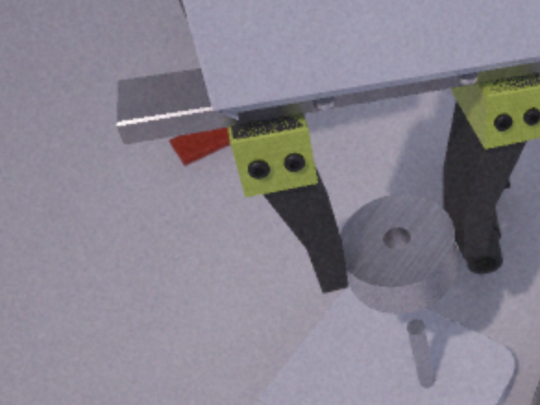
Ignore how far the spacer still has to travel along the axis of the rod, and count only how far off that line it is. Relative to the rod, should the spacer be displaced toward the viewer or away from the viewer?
Toward the viewer
